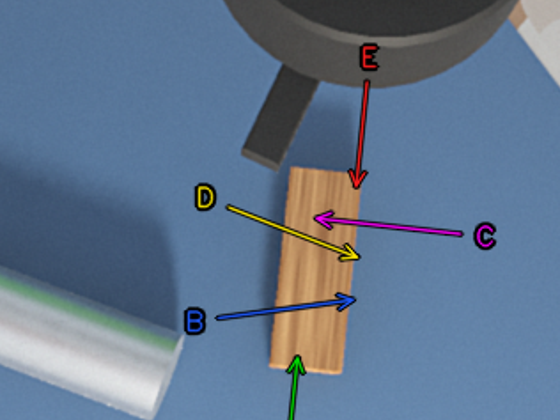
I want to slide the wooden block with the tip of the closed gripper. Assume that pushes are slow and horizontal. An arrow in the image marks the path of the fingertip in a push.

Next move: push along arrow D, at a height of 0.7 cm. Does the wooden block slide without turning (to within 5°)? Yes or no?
No
